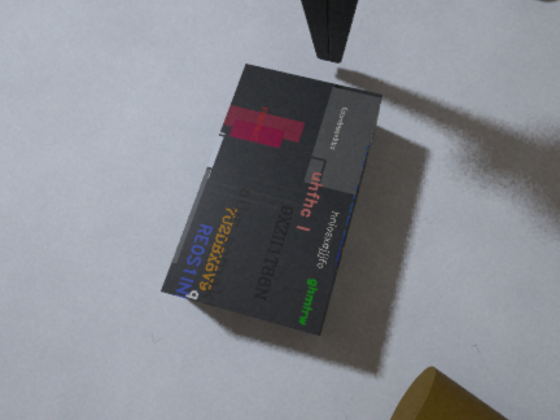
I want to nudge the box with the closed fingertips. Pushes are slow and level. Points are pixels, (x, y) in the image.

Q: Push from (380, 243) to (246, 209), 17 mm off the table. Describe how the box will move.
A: It slides, and turns clockwise by about 25° (seen from above).
